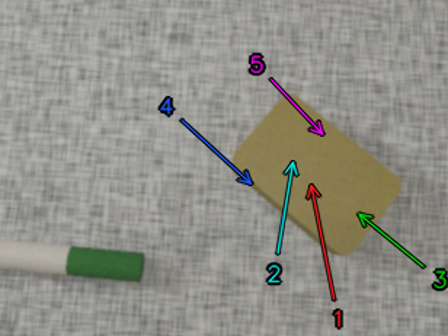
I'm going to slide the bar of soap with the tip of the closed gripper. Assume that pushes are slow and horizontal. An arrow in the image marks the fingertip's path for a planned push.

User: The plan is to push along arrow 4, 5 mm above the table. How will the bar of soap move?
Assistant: It slides, and turns counterclockwise by about 15° (seen from above).
